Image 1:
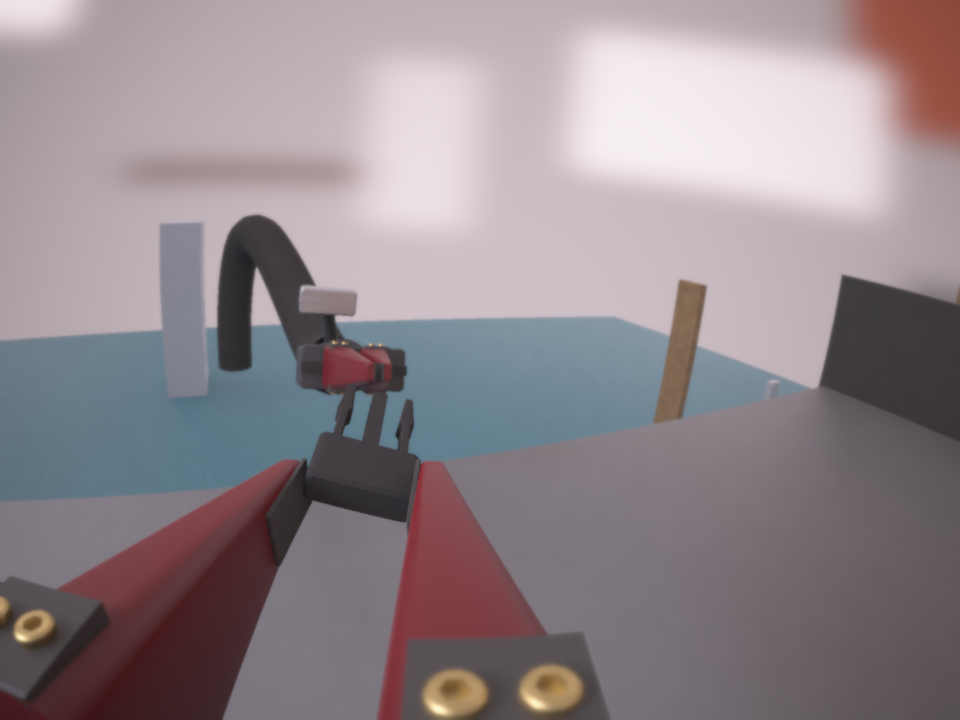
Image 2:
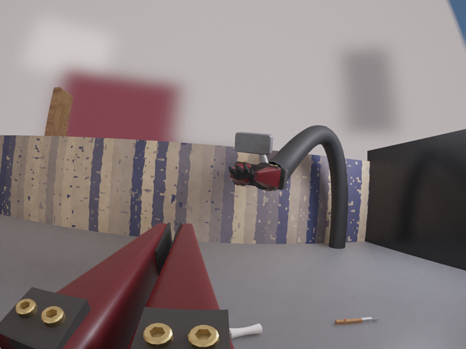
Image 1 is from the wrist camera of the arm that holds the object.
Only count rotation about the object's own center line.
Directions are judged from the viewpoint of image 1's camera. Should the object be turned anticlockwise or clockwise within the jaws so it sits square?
anticlockwise
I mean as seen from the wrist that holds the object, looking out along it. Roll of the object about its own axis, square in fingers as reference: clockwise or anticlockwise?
clockwise
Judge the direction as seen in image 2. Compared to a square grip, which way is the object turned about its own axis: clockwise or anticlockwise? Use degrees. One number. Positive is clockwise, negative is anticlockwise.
-18
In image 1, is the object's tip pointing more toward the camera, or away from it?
away
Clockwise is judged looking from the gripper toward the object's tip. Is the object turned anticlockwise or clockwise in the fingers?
clockwise
